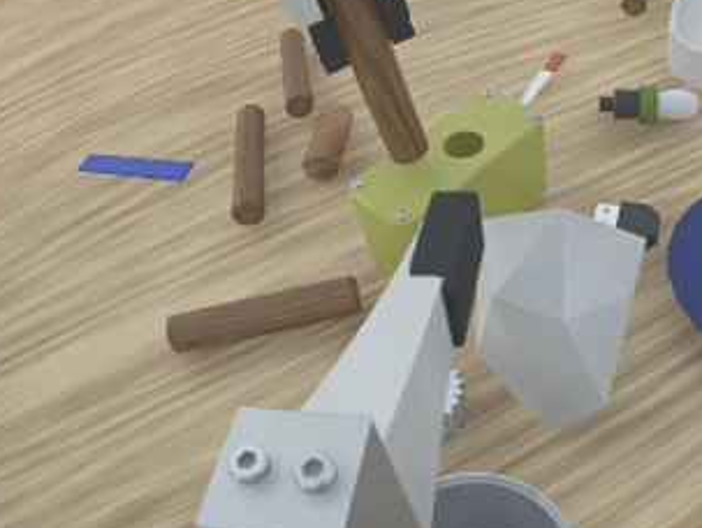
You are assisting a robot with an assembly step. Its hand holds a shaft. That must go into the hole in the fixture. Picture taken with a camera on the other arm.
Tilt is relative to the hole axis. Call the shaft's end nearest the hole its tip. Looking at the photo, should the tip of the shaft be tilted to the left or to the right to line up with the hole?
To the left.
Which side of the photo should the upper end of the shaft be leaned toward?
The right.
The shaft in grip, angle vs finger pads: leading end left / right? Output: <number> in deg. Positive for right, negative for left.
0
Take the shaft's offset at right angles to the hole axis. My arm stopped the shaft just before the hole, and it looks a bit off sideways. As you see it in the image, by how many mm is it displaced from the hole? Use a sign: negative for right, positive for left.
+22.3 mm
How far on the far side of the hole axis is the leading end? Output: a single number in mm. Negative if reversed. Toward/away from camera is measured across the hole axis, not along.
-5.2
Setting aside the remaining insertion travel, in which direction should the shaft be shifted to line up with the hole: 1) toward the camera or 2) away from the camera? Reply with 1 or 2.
2
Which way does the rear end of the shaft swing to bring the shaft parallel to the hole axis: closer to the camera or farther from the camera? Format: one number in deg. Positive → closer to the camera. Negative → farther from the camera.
-2
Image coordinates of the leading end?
[410, 151]
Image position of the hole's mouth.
[463, 144]
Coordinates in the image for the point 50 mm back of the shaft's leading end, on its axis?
[370, 54]
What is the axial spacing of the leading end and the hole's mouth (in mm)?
5.5 mm
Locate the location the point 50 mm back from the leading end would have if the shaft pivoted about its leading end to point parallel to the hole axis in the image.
[389, 47]
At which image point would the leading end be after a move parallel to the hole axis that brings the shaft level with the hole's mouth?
[412, 161]
